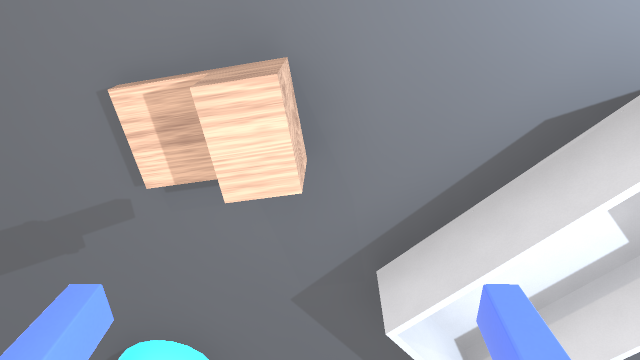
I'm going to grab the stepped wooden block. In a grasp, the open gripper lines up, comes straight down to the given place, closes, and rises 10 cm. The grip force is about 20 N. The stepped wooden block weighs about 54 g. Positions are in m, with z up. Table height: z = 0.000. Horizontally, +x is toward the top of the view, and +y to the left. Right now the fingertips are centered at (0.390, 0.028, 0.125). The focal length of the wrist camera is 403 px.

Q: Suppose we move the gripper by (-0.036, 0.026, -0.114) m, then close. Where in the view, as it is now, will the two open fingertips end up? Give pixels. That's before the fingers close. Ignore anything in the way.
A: (186, 196) and (342, 194)

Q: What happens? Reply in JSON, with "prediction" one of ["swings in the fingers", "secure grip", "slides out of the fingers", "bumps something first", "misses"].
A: {"prediction": "misses"}

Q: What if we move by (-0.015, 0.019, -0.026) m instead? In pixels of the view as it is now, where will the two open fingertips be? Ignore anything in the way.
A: (99, 277) and (372, 277)

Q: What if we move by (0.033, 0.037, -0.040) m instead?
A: (20, 104) and (312, 99)
